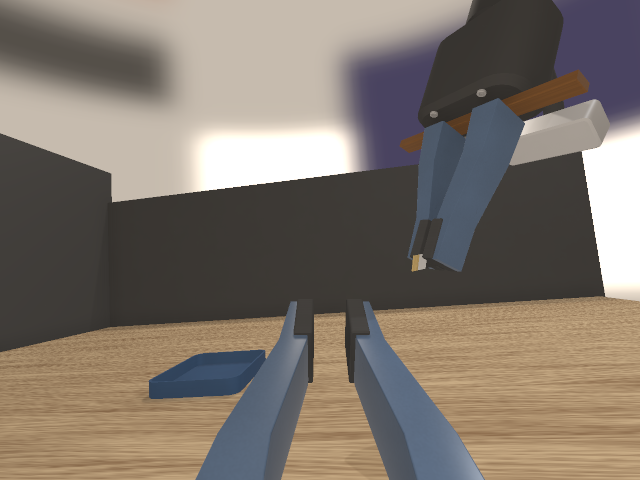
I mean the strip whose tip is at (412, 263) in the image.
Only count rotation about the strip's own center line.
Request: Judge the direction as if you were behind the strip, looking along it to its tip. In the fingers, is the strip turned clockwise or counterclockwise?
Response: counterclockwise
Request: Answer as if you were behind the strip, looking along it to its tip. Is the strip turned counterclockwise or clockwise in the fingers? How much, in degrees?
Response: counterclockwise, 15°
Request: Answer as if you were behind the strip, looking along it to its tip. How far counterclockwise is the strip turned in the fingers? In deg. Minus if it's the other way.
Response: 15
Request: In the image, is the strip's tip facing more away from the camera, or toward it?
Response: toward
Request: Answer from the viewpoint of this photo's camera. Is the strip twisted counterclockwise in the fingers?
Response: no
